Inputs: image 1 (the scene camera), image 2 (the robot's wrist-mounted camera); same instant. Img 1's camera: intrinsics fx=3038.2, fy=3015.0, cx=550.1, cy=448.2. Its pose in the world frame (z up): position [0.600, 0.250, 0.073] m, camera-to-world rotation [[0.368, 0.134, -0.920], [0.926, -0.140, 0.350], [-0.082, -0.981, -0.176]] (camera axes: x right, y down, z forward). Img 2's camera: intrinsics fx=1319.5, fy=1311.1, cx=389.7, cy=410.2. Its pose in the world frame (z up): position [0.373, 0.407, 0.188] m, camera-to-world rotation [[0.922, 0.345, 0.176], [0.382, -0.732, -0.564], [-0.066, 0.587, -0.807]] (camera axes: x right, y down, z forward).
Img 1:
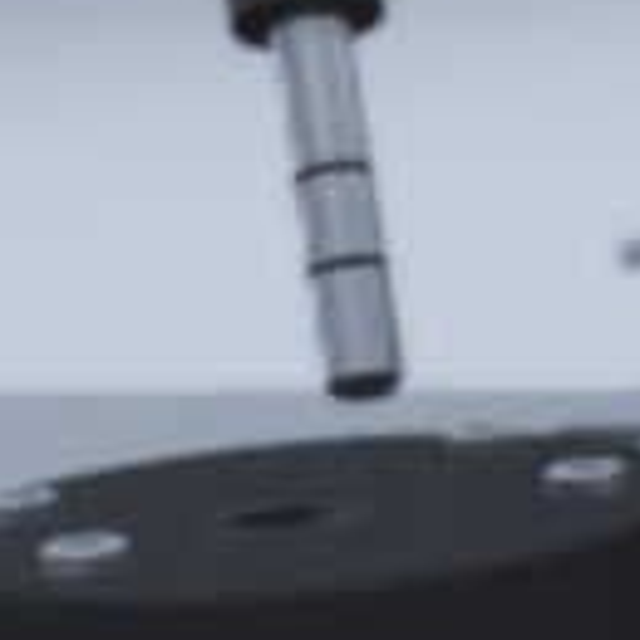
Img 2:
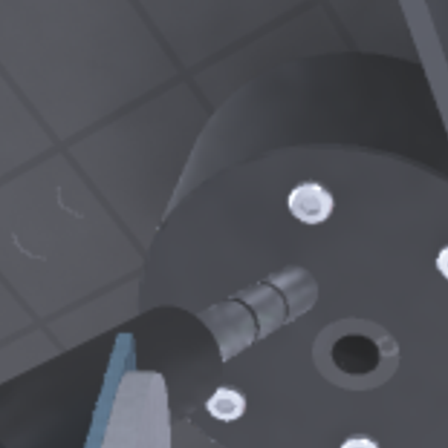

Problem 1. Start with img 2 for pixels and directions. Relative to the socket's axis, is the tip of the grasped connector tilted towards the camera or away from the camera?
away
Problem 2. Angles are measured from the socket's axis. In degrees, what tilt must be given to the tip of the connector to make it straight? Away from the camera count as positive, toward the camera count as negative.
-9°
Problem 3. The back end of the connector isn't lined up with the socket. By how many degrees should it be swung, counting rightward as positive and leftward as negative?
+22°
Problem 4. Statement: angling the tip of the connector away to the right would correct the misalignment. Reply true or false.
false
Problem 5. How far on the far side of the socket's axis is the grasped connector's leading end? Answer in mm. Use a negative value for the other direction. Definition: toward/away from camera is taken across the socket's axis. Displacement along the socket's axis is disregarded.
-12.9
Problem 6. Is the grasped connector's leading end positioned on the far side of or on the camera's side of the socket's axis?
camera's side
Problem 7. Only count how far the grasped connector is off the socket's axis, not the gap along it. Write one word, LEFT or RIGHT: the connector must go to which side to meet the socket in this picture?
RIGHT
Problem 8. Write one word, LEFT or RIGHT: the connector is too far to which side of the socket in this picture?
LEFT
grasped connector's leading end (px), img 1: [366, 394]
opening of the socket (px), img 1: [280, 517]
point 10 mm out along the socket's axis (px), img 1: [266, 377]
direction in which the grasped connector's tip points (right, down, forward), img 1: [0.16, 0.96, -0.23]
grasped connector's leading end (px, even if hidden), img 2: [299, 286]
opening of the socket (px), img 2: [355, 354]
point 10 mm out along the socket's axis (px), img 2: [349, 395]
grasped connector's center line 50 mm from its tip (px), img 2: [66, 420]
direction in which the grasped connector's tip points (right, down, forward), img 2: [0.41, -0.35, 0.85]
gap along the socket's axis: 5.9 mm
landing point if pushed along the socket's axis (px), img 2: [305, 264]
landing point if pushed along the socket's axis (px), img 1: [373, 472]
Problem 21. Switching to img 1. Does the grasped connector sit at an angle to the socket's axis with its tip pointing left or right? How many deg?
right, 3°
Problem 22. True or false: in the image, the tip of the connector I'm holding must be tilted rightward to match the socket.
False
